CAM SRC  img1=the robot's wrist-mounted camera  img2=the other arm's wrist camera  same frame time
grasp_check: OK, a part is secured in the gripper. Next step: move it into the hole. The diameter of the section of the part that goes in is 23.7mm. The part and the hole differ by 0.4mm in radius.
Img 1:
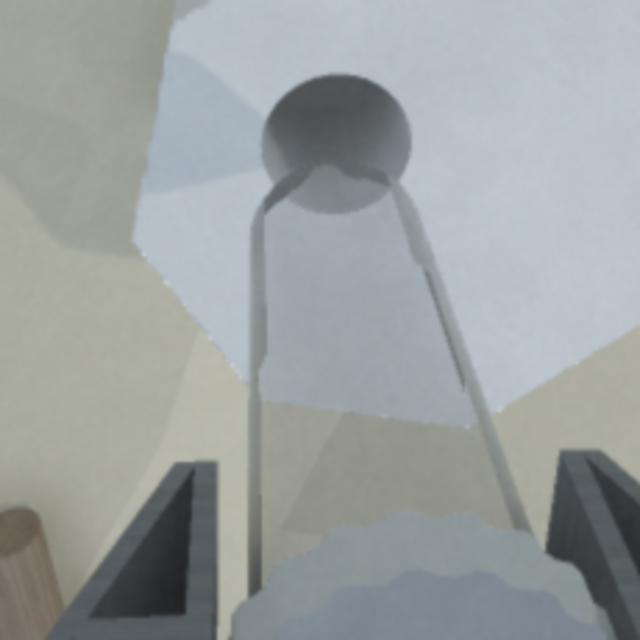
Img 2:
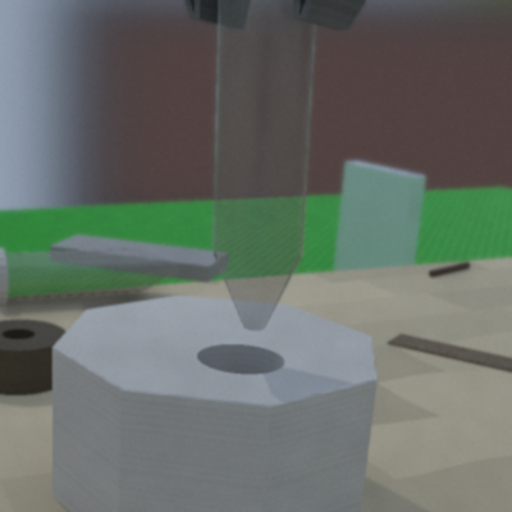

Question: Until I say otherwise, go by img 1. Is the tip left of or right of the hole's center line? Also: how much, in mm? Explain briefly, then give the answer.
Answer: Tip at (326, 182), hole at (336, 145)
Gap along the axis ≈ 9.6 mm
Pushed straight in, it lands at (322, 156)
Its miss has a component of 16.6 px left
Scale that way ≈ 6.18 px/mm
Offset = 16.6 / 6.18 = 2.7 mm
=> Left, 2.7 mm
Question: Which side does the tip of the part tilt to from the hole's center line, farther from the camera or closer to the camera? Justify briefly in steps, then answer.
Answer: Tip at (326, 182)
50 mm back along its center line: (355, 354)
If it were straight, that would be at (358, 380)
The difference has a component of 26.2 px closer to the camera
At about 7.82 px/mm, that's 26.2 / 7.82 = 3.4 mm
Its tail end leans asin(3.4 / 50) = 4° that way, so its tip points farther from the camera
=> Farther
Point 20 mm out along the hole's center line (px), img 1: (347, 201)
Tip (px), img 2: (254, 326)
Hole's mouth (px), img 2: (240, 358)
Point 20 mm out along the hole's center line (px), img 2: (245, 290)
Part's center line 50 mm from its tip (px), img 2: (261, 145)
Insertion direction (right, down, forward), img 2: [-0.02, 0.95, 0.31]
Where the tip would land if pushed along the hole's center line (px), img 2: (251, 359)
